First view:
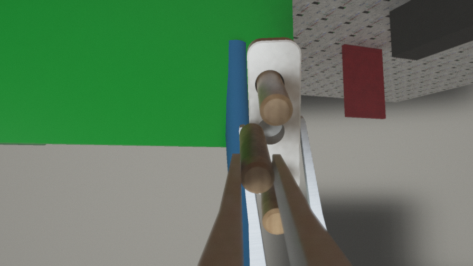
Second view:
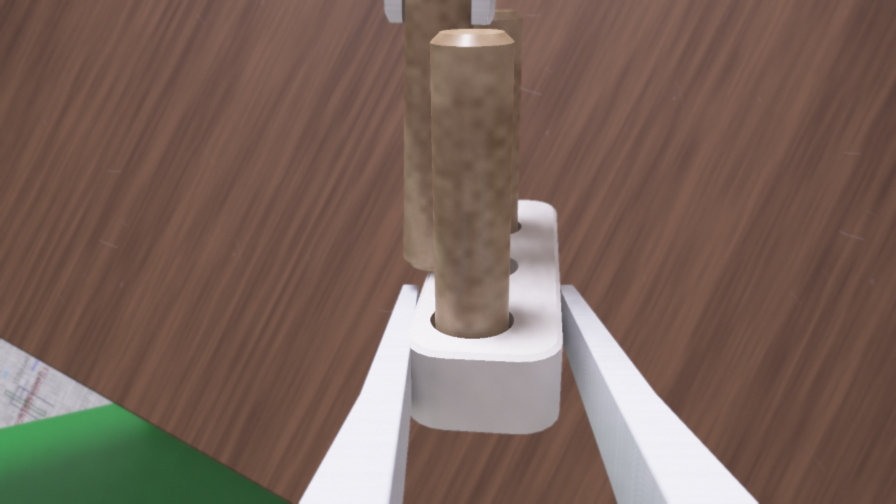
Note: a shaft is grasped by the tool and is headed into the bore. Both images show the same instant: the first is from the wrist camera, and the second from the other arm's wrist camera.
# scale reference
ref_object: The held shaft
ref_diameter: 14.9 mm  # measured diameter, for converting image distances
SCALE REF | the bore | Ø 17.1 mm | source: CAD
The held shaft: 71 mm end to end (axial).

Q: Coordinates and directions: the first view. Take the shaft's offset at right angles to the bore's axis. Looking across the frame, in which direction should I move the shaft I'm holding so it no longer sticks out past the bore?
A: To the right.
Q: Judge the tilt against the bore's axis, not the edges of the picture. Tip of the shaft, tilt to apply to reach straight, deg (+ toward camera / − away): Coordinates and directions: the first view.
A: 3°
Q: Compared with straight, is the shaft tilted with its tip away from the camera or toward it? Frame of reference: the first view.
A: It's tilted with its tip away from the camera.
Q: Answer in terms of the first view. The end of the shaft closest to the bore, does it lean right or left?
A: It leans left.
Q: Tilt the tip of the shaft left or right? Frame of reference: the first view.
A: Right
